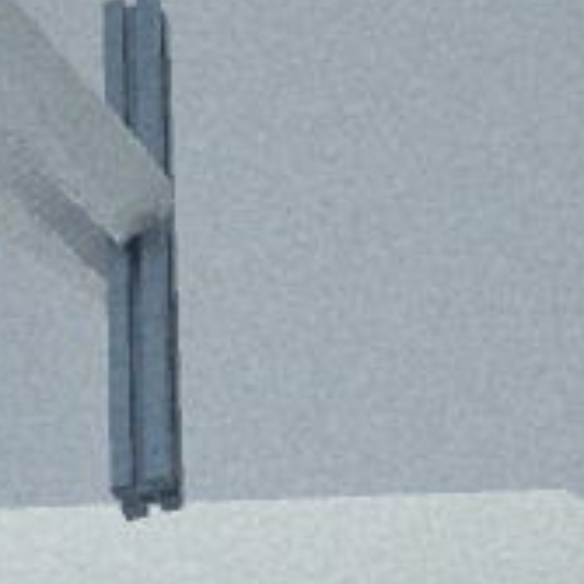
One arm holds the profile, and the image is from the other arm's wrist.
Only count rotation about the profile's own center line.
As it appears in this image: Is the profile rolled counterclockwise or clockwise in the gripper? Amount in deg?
19° counterclockwise
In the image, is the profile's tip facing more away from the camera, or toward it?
Toward
